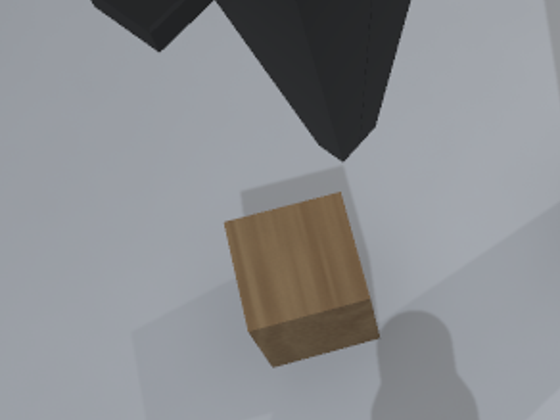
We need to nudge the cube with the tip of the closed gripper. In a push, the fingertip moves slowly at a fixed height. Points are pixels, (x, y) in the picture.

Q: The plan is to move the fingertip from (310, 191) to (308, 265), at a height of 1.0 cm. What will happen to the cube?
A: It slides along with almost no turn.
